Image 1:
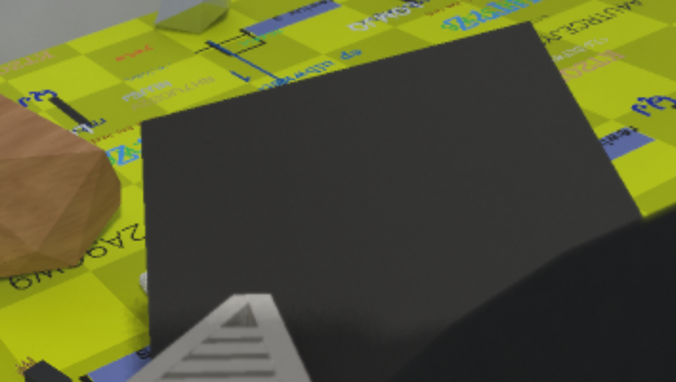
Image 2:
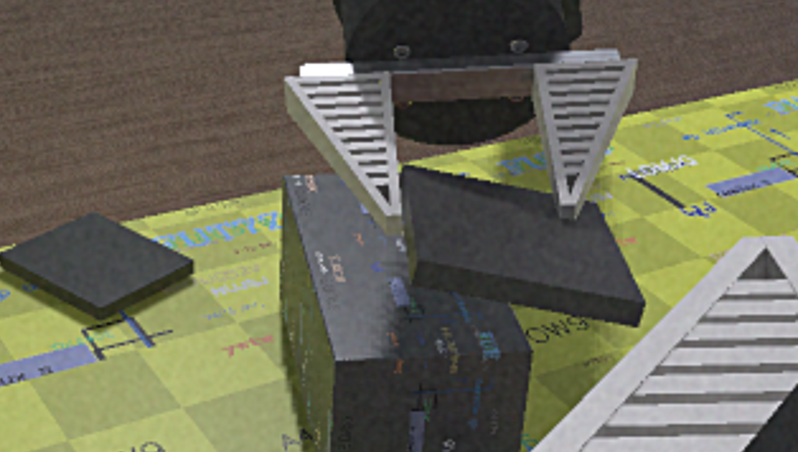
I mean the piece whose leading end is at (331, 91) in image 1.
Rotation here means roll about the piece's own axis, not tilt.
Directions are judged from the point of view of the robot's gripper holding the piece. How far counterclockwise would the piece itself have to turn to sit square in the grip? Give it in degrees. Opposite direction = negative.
-16
